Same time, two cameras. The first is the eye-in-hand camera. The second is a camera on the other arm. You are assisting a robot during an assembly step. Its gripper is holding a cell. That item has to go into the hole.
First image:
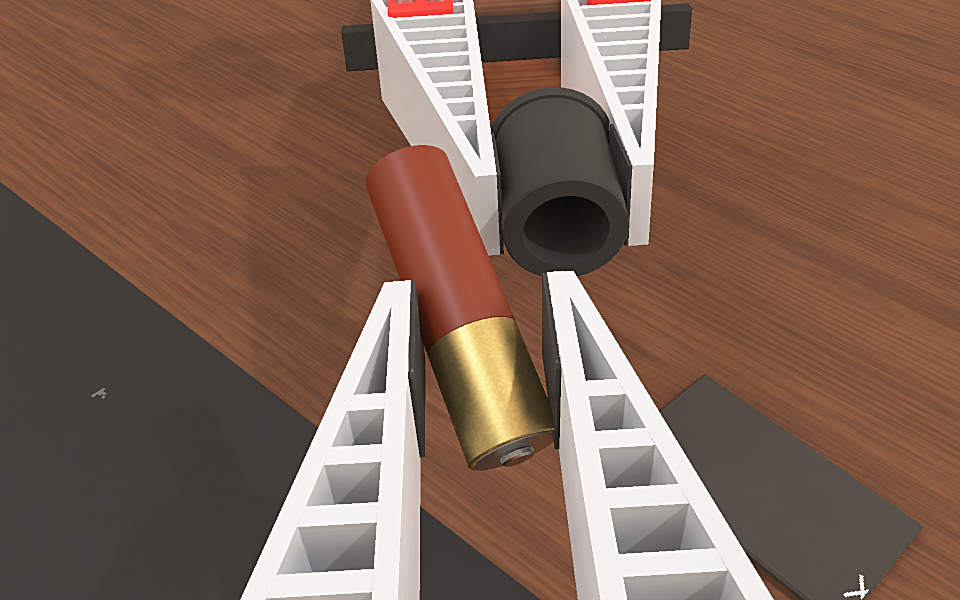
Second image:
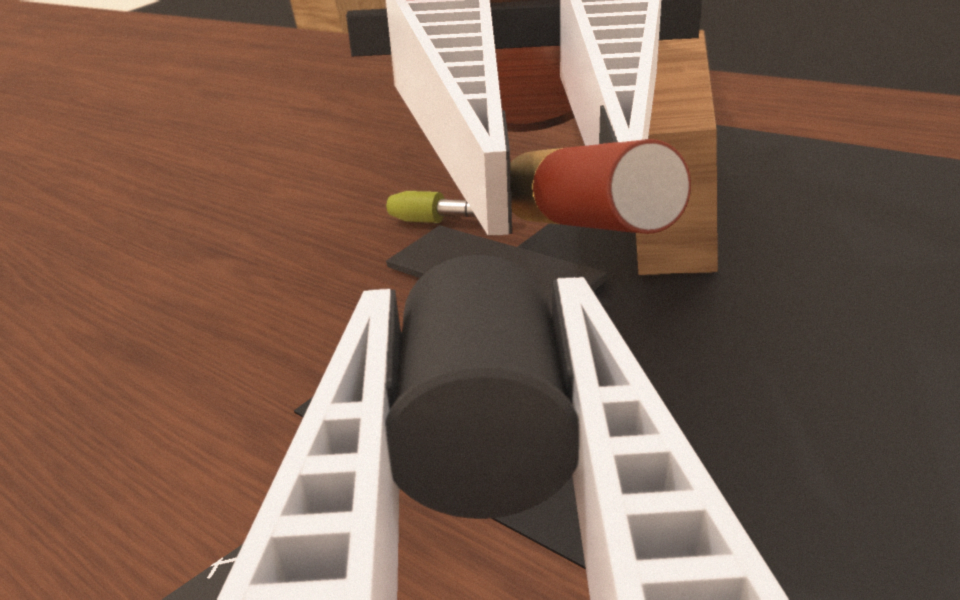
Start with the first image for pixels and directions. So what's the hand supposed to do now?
Swing the cell's tail end 16 degrees to the left and 25 degrees toward the viewer, pivoting on its tip. Shift the cell 26.7 mm to the right and 19.5 mm away from the viewer. Then push it straight in.
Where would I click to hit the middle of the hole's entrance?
(566, 231)
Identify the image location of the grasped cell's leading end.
(406, 170)
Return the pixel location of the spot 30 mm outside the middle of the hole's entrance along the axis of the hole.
(587, 347)
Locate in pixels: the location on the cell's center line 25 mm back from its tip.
(457, 301)
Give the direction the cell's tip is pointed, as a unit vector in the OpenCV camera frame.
[-0.35, -0.86, 0.37]
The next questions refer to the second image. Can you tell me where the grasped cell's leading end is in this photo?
(650, 186)
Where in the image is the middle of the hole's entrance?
(477, 316)
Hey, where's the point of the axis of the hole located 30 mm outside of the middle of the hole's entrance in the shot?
(473, 226)
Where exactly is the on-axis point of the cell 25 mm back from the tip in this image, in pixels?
(583, 186)
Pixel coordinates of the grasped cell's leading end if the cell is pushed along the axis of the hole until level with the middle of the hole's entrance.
(657, 202)
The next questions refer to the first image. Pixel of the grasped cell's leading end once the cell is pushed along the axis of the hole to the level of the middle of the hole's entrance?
(407, 153)
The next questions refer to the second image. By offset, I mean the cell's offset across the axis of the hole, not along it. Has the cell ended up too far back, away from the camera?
No
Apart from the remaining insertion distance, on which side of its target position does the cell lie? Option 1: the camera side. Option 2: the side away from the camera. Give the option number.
1
